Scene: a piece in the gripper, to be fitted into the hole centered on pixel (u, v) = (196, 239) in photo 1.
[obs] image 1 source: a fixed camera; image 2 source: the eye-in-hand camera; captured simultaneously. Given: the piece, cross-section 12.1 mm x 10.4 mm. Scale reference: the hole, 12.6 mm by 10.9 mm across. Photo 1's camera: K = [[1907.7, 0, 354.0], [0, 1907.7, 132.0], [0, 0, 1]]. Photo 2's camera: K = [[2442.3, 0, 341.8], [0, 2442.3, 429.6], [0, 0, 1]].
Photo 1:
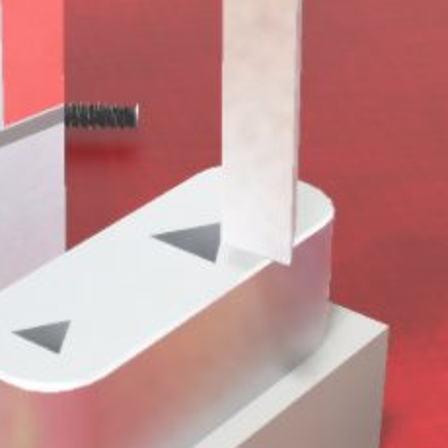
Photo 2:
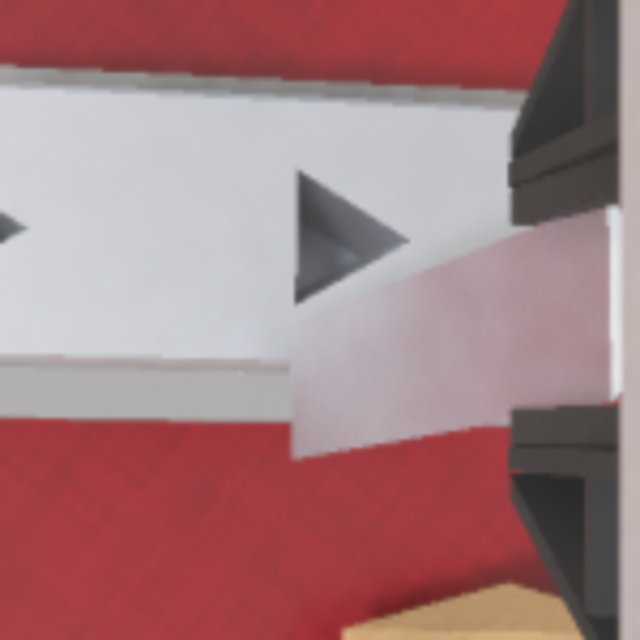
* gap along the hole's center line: 4.5 mm
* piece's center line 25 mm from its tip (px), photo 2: (405, 371)
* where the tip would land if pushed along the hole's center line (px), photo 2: (316, 393)

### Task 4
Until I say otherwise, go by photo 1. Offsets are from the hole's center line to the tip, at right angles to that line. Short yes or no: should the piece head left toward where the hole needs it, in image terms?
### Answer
Yes

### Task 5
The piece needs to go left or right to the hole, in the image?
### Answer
Left
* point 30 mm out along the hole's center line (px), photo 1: (201, 57)
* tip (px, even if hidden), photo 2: (326, 392)
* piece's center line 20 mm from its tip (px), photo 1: (271, 121)

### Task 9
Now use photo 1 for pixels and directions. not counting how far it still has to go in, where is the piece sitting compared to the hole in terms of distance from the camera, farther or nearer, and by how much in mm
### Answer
nearer, 9.6 mm
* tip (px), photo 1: (269, 248)

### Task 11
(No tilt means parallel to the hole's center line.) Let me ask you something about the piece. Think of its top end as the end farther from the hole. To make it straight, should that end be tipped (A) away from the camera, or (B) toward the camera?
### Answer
B

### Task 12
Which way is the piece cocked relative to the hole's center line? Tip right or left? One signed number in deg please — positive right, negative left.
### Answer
+1
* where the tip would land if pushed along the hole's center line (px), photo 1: (267, 275)
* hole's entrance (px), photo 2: (334, 238)

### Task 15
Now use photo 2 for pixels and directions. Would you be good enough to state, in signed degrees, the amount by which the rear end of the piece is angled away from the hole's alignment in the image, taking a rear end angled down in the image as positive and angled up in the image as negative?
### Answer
-3°

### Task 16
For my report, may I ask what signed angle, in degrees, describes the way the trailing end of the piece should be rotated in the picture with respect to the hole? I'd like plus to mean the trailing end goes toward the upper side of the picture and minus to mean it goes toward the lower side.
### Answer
-3°
